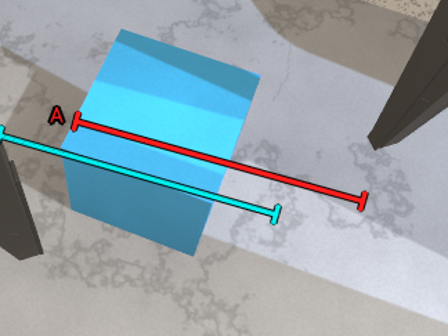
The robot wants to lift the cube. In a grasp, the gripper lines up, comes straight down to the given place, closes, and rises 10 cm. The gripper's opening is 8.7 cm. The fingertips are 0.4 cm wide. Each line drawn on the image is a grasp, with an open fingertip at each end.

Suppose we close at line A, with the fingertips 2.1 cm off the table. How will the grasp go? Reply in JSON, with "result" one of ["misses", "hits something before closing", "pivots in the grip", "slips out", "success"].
{"result": "success"}
